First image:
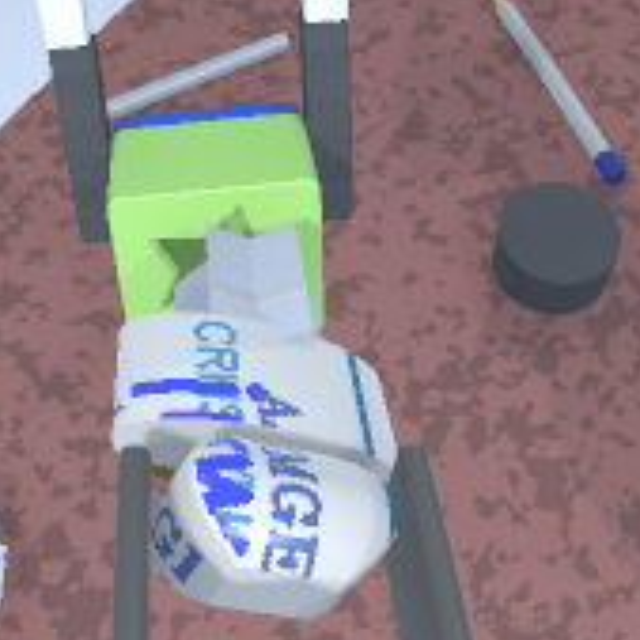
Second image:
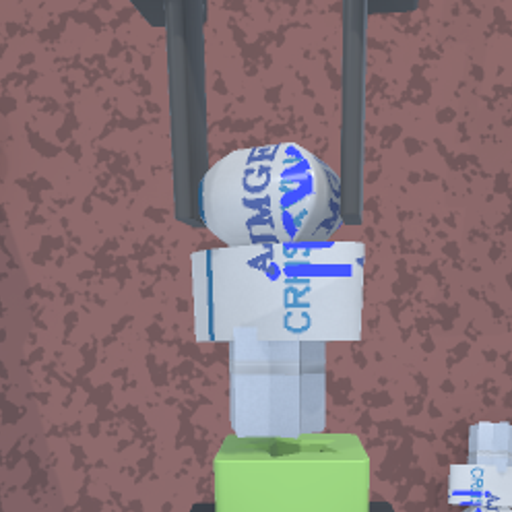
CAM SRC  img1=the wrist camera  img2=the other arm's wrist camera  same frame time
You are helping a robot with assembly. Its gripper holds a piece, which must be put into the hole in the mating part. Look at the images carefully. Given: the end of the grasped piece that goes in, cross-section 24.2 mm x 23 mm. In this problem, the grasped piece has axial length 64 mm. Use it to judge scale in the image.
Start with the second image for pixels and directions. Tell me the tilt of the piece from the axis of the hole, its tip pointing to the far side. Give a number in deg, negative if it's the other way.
-3.0

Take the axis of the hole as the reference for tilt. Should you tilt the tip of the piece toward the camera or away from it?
away

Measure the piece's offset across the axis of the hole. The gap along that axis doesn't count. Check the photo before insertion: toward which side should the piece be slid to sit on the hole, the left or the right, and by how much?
The right, 4.3 mm

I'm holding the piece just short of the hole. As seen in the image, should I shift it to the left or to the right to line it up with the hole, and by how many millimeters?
To the right, 4.3 mm

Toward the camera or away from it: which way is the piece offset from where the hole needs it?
Toward

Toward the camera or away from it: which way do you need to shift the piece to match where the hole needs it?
Away

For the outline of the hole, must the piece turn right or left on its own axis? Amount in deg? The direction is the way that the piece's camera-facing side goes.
right, 26.5°

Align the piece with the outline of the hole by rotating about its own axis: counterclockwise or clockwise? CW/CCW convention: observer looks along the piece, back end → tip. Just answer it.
counterclockwise

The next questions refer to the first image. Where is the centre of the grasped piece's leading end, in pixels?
(244, 268)

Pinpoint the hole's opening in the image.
(220, 271)

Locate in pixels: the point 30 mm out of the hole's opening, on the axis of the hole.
(230, 391)

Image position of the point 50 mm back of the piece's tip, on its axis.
(268, 507)

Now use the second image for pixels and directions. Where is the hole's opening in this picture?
(291, 445)

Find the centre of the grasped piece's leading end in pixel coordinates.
(274, 432)

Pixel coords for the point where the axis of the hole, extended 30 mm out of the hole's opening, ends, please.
(291, 324)

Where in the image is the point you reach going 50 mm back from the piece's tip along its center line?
(273, 218)

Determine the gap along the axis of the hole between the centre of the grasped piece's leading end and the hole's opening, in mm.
4.0 mm

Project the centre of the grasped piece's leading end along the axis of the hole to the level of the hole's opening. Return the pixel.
(274, 448)

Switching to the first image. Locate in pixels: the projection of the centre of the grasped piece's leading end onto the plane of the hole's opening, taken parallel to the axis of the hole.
(243, 254)

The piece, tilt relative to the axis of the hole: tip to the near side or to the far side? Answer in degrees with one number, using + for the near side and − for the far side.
3.0
